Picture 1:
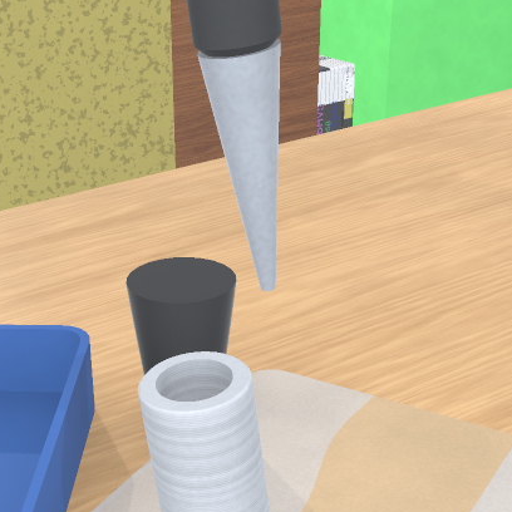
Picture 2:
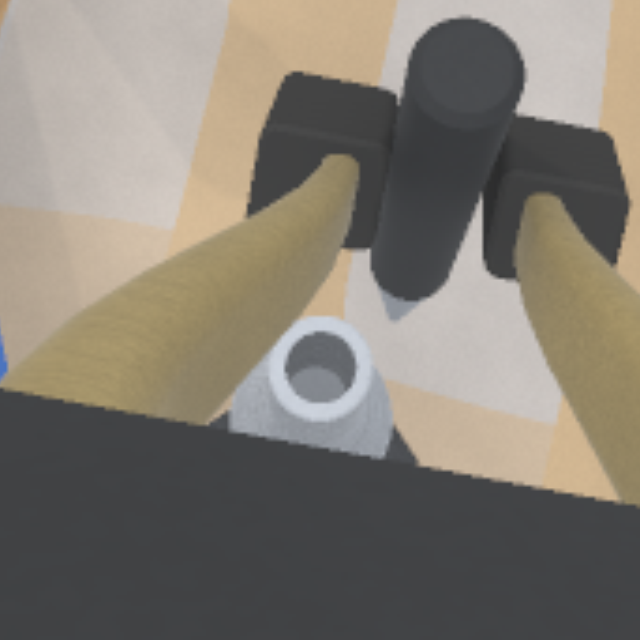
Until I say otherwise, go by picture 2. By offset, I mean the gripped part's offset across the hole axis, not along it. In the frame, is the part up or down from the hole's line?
It's up from the line in the frame.
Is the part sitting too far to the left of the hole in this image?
No
